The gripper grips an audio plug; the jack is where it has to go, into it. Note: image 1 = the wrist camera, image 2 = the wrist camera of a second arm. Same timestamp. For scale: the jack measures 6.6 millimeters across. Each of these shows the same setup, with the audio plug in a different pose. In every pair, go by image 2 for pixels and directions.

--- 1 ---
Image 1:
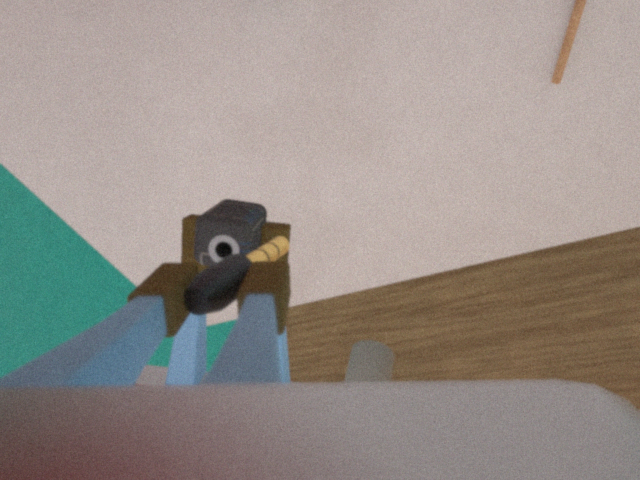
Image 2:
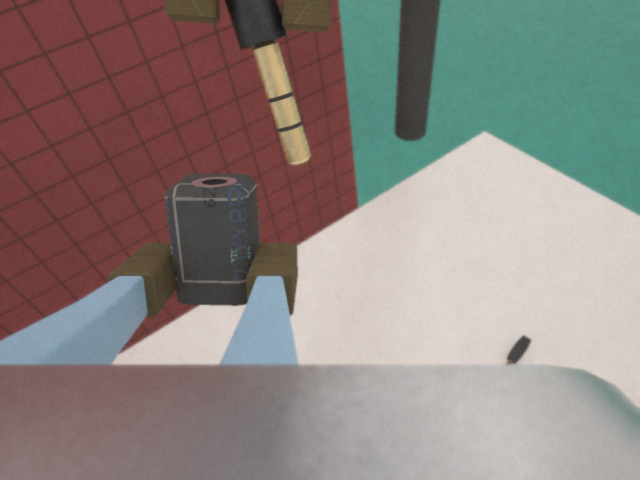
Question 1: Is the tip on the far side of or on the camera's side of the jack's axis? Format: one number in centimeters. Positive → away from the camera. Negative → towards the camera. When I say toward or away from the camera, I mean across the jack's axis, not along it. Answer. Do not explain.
0.27
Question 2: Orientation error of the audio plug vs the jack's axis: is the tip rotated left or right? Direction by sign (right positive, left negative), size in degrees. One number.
16
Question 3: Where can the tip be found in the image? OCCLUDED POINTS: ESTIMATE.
(300, 161)

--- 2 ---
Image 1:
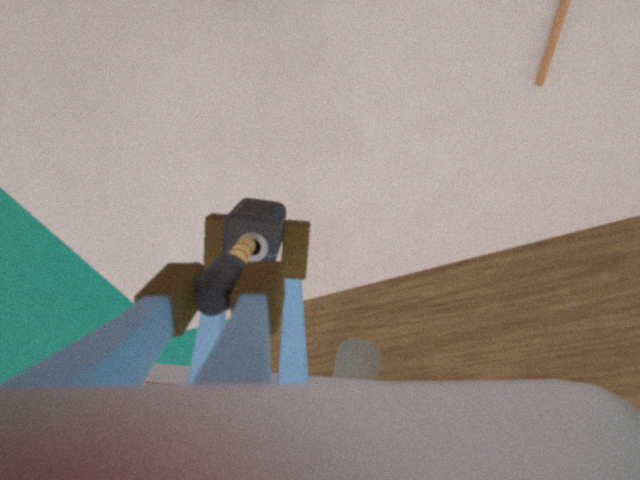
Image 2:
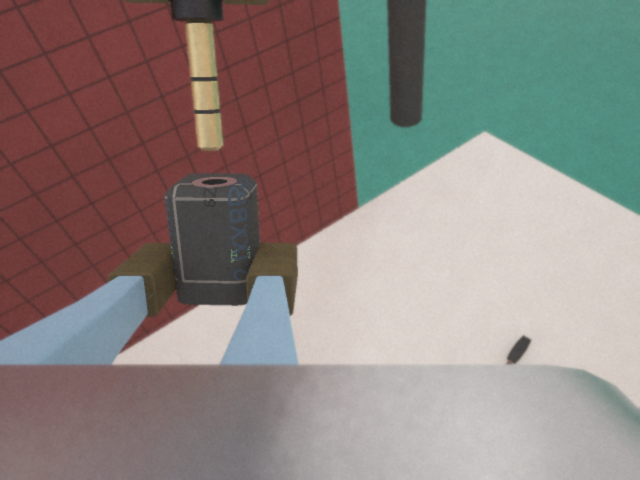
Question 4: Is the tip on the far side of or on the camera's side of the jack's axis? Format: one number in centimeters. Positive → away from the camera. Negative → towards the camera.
0.35
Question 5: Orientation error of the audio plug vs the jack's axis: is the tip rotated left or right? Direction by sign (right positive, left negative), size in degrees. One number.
1
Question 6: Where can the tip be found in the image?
(210, 149)

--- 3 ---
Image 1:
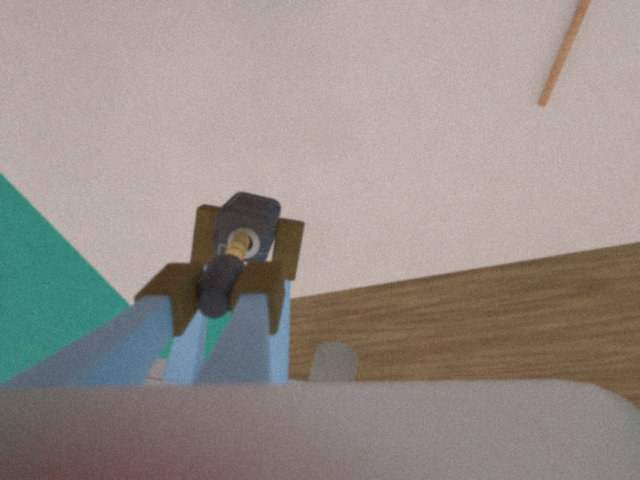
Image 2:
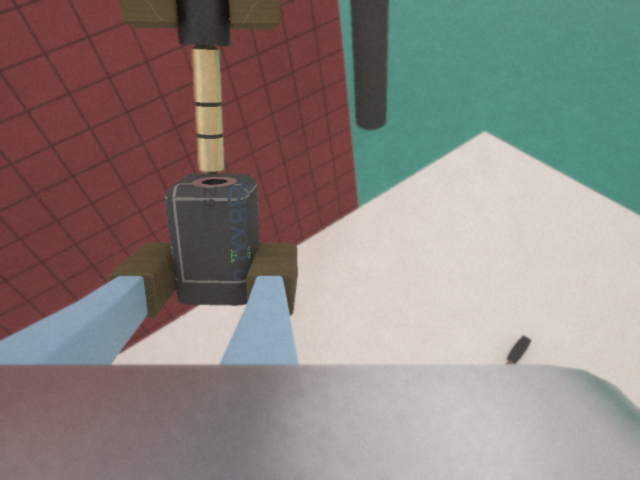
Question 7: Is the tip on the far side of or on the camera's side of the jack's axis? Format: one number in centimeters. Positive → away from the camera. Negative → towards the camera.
0.16
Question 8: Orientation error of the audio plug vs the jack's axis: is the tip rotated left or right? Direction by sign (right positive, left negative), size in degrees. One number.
-2
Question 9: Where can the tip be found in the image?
(211, 172)

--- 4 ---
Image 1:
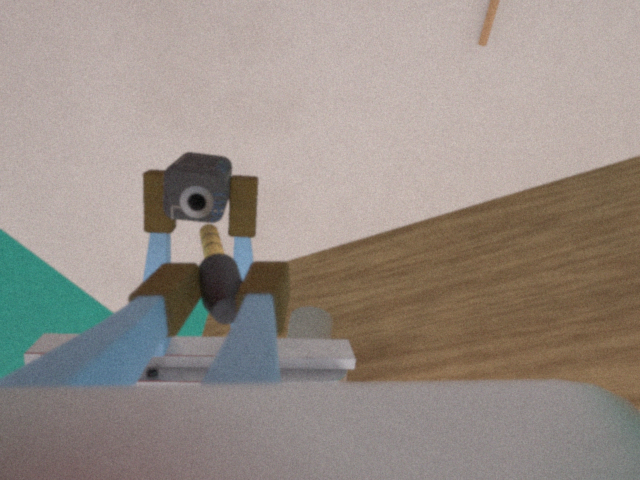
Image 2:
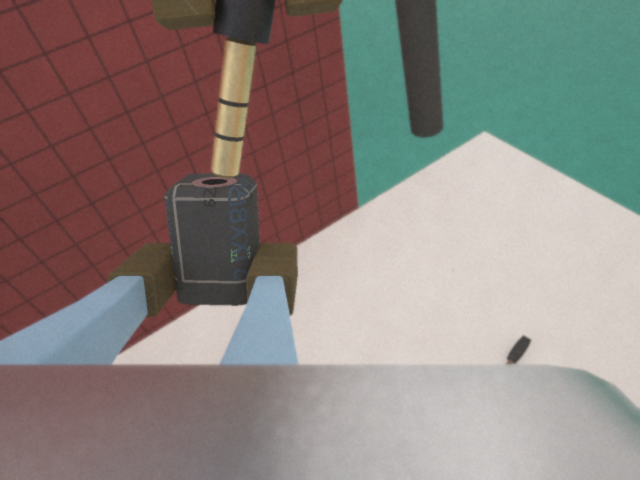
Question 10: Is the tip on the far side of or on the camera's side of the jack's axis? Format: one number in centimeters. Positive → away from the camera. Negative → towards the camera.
-0.99
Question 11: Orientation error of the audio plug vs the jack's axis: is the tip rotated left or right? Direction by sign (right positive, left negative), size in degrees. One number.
-11
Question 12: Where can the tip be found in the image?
(224, 174)

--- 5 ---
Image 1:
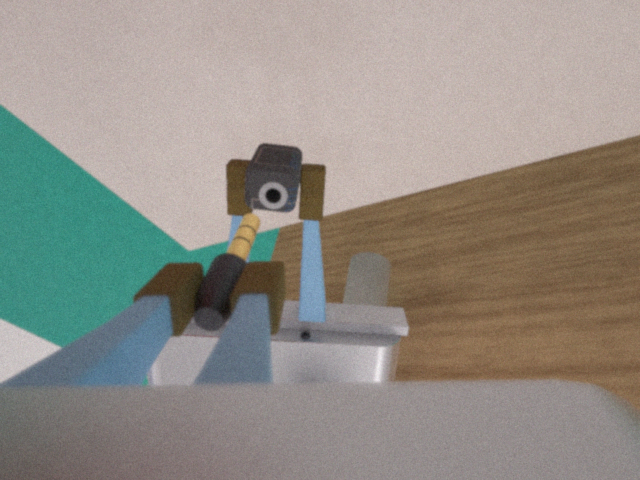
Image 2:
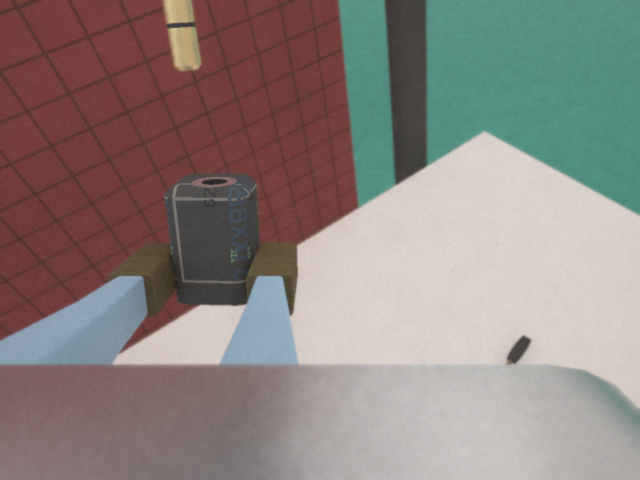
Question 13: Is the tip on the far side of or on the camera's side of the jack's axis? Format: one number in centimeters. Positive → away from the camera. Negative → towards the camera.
0.23
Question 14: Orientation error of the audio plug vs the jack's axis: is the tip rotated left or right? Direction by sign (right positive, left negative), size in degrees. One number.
4
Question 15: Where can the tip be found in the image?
(188, 69)
